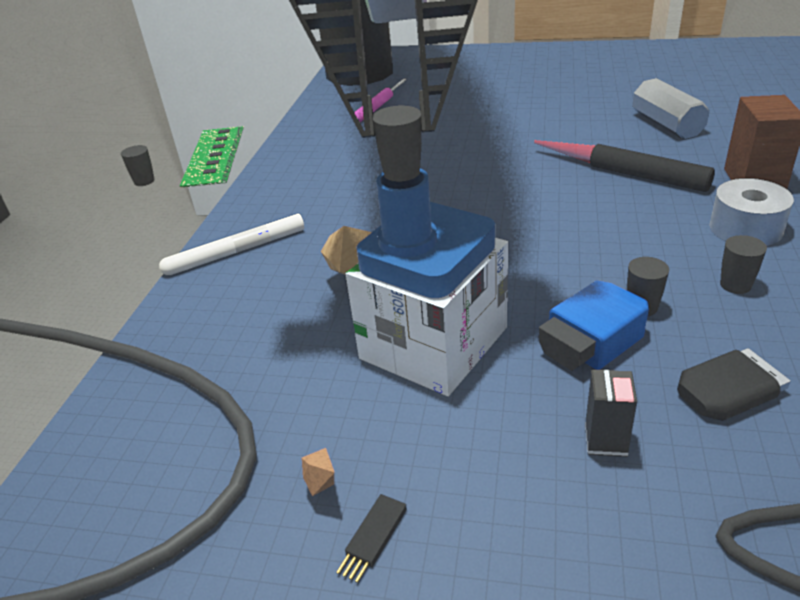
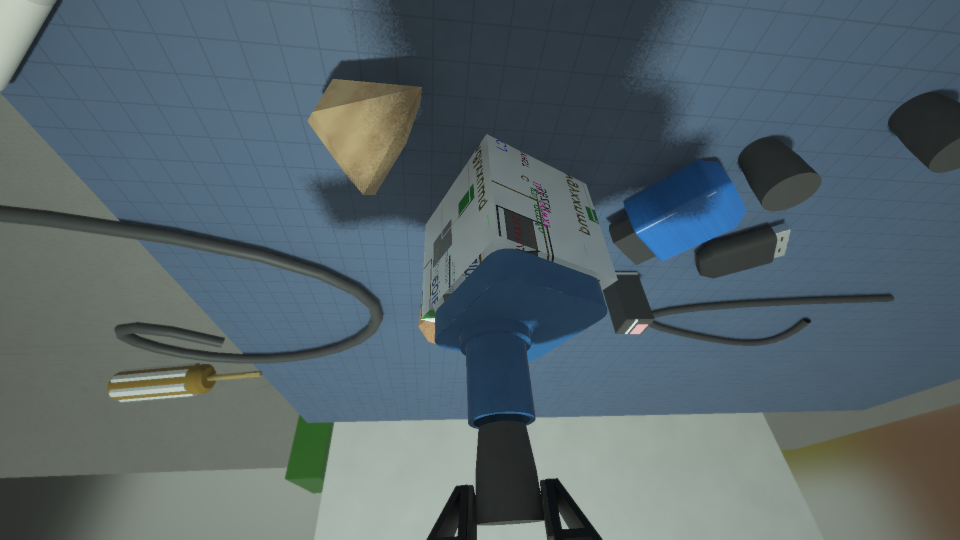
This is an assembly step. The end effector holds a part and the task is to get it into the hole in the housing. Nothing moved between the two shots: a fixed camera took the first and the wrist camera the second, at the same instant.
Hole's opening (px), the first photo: [402, 178]
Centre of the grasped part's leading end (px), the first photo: [401, 172]
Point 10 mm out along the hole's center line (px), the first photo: [400, 155]
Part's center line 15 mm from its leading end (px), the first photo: [398, 137]
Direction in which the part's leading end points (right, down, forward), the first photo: [0.08, 0.79, 0.61]
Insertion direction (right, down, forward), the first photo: [0.08, 0.79, 0.61]
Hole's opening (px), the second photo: [501, 421]
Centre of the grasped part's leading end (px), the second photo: [502, 427]
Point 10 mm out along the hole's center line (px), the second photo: [504, 457]
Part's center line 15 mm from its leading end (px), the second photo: [506, 483]
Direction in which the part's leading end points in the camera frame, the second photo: [-0.05, -0.80, 0.60]
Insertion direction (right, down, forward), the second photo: [-0.05, -0.80, 0.60]
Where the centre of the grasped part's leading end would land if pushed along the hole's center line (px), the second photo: [501, 420]
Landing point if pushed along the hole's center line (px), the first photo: [402, 177]
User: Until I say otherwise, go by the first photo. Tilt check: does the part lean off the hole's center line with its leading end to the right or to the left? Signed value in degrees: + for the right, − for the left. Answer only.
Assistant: 0
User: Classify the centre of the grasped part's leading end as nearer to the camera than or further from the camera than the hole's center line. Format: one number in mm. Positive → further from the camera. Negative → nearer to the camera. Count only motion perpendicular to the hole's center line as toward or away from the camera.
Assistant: 1.1
